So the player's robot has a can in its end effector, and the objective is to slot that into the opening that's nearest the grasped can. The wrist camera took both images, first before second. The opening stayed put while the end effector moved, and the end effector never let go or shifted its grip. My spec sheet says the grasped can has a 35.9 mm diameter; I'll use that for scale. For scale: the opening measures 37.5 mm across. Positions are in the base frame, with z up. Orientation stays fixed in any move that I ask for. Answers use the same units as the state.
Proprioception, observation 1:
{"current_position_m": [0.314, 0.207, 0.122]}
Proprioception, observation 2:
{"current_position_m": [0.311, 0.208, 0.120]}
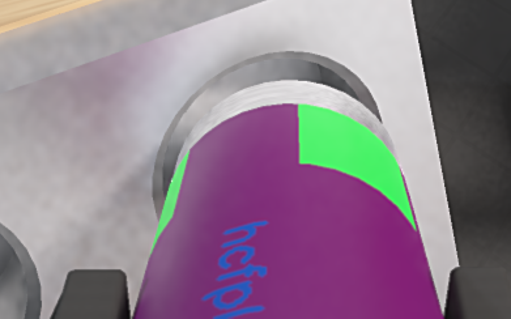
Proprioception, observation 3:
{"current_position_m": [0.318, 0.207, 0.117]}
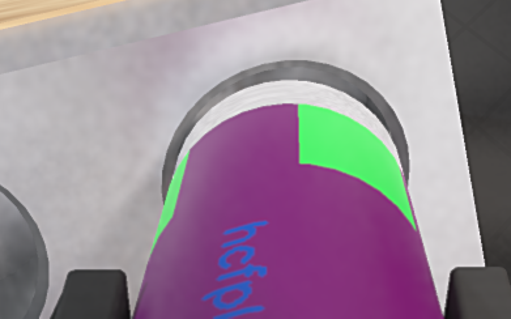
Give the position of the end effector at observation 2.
[0.311, 0.208, 0.120]

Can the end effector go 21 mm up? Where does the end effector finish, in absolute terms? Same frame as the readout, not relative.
[0.318, 0.207, 0.138]
